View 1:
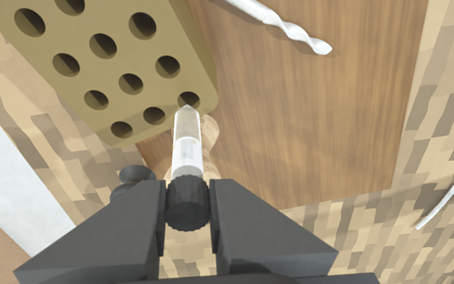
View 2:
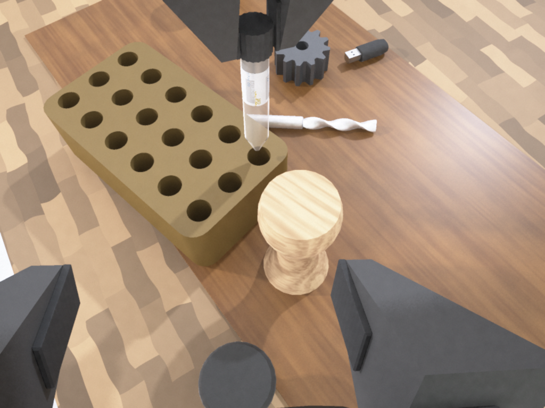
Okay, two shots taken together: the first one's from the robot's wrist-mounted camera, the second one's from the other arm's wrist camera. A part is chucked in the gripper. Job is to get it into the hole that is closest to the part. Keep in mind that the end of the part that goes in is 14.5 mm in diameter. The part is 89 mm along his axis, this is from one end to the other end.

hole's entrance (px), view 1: [188, 101]
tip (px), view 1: [187, 107]
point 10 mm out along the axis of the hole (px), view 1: [188, 109]
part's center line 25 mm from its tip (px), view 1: [187, 128]
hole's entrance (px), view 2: [258, 155]
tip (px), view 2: [257, 148]
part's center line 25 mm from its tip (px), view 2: [256, 120]
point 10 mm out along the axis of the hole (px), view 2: [258, 146]
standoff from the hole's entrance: 7.9 mm
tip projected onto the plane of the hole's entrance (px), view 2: [257, 155]
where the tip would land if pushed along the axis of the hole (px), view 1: [187, 100]
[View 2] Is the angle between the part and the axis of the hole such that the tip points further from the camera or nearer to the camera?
nearer
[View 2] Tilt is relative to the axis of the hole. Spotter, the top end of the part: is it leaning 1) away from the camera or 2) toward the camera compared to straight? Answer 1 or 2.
1
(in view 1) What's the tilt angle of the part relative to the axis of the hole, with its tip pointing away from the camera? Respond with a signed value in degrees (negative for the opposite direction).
4
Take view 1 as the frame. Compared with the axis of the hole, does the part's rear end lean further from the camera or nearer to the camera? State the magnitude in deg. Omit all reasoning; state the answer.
4° nearer
